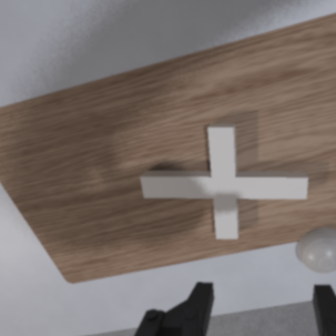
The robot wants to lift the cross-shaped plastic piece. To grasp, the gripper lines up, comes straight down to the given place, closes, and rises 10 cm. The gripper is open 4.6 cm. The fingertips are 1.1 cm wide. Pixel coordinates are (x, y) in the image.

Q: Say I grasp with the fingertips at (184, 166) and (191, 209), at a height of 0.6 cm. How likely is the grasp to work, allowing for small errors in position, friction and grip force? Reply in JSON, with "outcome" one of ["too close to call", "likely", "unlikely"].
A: {"outcome": "likely"}
